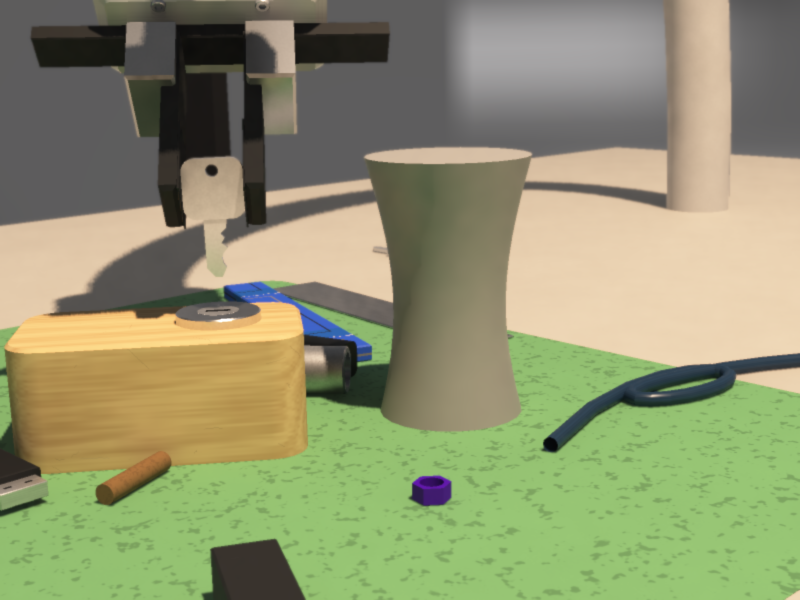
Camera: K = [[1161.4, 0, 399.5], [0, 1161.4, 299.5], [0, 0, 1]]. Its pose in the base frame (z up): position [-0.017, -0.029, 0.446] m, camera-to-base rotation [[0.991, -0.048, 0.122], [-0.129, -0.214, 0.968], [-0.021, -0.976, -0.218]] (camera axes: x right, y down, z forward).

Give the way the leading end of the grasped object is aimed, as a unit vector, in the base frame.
[0.02, 0.02, -1.00]
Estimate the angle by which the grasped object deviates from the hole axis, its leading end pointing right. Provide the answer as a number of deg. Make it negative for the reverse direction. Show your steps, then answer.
Leading end at (219, 276)
30 mm back along its center line: (212, 183)
If it were straight, that would be at (214, 182)
The difference has a component of 1.7 px left
At about 3.22 px/mm, that's 1.7 / 3.22 = 0.5 mm
Its rear end leans asin(0.5 / 30) = 1° that way, so its leading end points right
So: +1
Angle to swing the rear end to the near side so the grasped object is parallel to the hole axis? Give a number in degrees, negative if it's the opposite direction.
-1
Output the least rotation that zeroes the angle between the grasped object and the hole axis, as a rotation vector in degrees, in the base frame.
[-1, 1, 0]
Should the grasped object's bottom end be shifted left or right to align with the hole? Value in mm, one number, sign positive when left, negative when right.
+1.0
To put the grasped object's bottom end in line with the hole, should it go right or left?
left
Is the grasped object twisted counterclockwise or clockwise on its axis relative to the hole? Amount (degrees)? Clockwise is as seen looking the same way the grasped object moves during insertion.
clockwise, 2 degrees
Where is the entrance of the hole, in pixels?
(218, 310)
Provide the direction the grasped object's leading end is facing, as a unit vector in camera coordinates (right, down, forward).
[0.03, 0.97, 0.24]
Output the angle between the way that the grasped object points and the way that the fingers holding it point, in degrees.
43 degrees
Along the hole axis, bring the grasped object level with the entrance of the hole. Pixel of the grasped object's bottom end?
(221, 309)
